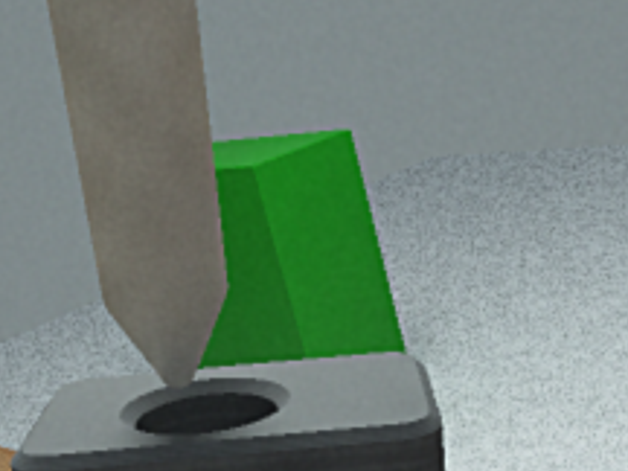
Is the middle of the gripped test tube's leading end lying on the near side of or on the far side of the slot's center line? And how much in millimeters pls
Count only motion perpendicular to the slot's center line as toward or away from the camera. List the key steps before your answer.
Tip at (178, 379), slot at (205, 404)
Gap along the axis ≈ 3.2 mm
Pushed straight in, it lands at (181, 402)
Its miss has a component of 4.7 px to the far side
Scale that way ≈ 2.4 px/mm
Offset = 4.7 / 2.4 = 2.0 mm
So: Far side, 2.0 mm

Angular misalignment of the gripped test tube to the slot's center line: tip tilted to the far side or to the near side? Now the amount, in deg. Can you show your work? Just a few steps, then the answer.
If it were straight, the gripped test tube would be seen about 73° from end-on
It's seen about 53° from end-on
Its back end leans 73 - 53 = 20° to the near side, so its tip points to the far side
So: Far side, 20°
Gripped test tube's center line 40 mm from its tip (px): (136, 93)
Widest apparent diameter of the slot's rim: 145 px
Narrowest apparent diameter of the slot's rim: 45 px
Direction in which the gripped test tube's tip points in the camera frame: [0.01, 0.80, 0.60]
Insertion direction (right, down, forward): [0.07, 0.95, 0.29]
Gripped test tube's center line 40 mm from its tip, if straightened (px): (137, 65)
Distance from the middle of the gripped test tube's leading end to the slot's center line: 3.6 mm
